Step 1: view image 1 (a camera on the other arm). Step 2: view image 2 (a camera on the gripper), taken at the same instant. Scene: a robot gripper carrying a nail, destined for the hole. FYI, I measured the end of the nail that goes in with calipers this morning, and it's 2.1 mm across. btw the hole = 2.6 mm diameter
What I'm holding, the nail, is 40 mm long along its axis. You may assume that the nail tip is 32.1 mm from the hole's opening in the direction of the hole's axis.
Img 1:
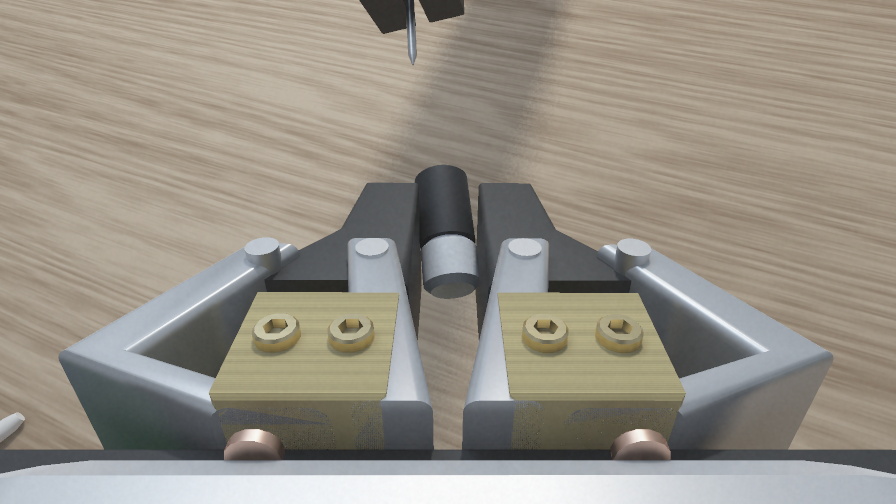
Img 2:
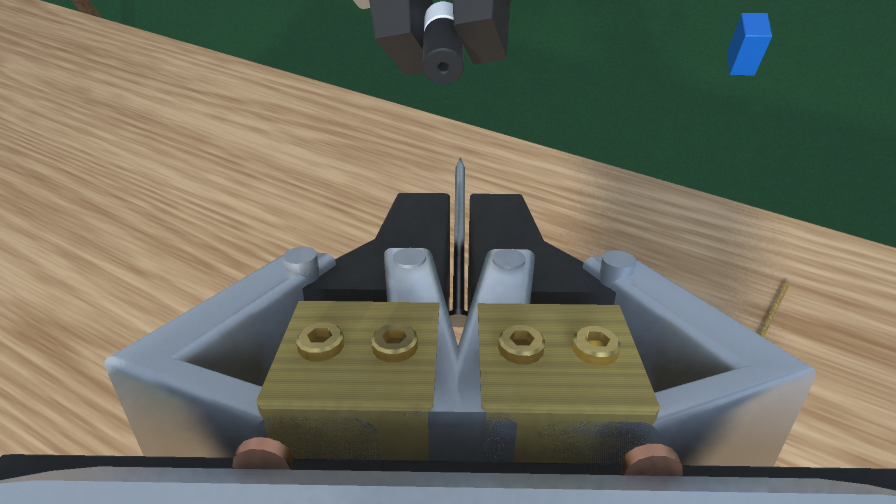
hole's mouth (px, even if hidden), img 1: [440, 178]
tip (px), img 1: [413, 65]
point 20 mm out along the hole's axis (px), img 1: [432, 100]
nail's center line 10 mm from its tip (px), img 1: [411, 33]
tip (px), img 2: [460, 158]
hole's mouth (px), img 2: [443, 67]
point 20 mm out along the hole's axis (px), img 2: [443, 119]
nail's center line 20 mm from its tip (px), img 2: [459, 231]
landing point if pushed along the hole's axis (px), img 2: [458, 71]
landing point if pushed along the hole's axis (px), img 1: [424, 184]
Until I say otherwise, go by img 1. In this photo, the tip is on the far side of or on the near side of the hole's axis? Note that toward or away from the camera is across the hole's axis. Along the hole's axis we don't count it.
far side
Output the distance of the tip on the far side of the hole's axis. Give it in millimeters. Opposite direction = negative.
1.7
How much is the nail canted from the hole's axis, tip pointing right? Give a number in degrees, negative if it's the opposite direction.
-2
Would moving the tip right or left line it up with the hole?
right
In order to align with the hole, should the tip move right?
yes
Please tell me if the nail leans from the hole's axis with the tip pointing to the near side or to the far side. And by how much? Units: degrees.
1° to the near side
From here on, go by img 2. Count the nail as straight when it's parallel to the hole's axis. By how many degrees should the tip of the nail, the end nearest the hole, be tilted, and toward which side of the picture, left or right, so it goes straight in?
2° to the left
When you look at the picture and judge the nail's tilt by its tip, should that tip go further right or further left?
The tip should go further left.
